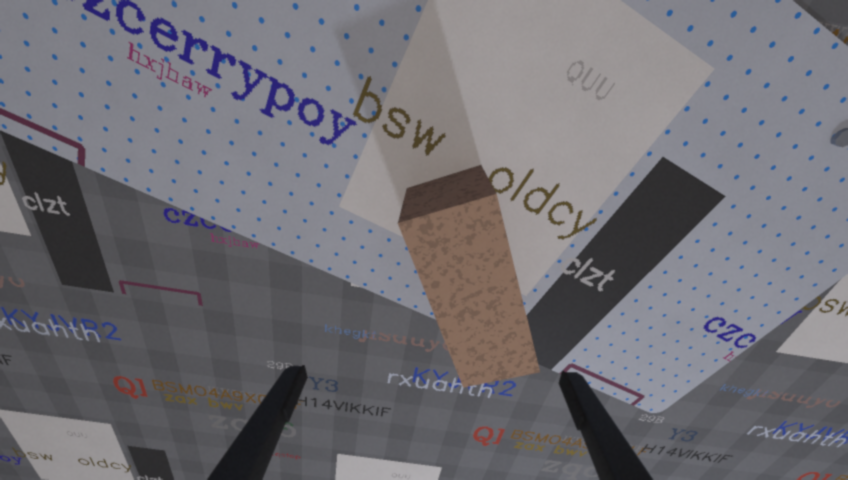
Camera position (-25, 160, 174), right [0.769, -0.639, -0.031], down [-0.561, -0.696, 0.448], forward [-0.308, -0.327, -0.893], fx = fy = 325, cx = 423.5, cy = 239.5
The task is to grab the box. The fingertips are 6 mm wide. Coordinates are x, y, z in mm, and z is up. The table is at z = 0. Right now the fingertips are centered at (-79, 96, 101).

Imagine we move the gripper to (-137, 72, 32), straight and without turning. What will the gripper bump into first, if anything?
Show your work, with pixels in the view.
Path of the gripper's tip: (431, 373) to (381, 342)
Height above the table: 101 mm to 32 mm
After 71 mm, a finger hits the box at (467, 345).
Answer: The box

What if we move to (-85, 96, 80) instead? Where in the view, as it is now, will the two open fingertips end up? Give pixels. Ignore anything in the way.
(315, 333) and (525, 337)

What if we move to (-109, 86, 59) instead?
(312, 339) and (482, 342)

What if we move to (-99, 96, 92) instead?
(279, 375) and (501, 380)

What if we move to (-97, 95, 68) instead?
(308, 328) and (495, 331)

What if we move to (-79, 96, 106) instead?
(301, 382) and (564, 389)

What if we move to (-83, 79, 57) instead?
(361, 318) and (535, 322)

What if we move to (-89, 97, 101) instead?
(282, 382) and (528, 388)

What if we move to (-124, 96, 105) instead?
(217, 436) and (445, 443)
